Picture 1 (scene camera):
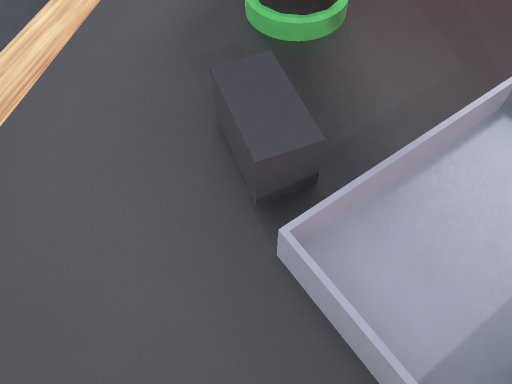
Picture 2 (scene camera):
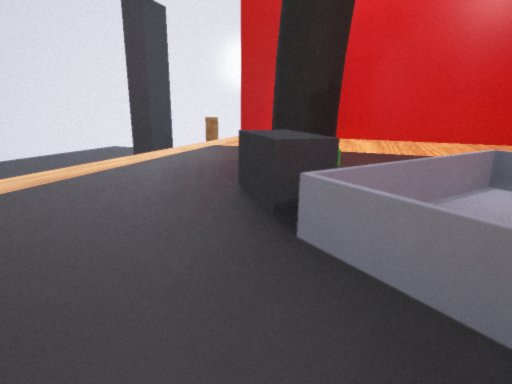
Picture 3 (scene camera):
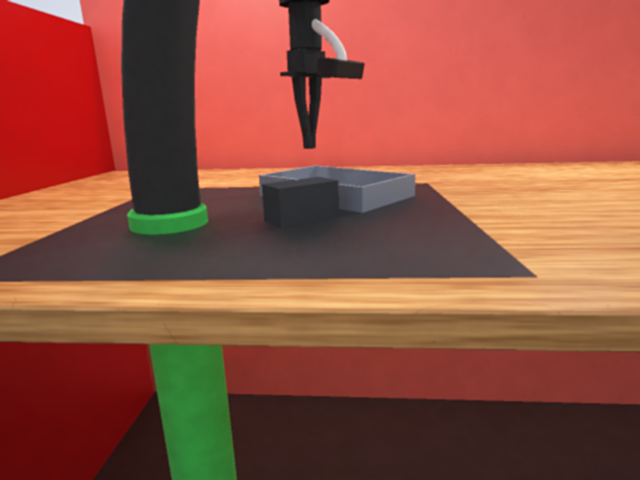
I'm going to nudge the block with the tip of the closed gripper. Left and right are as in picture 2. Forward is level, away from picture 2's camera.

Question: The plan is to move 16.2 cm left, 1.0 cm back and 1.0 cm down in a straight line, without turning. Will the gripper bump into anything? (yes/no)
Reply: no
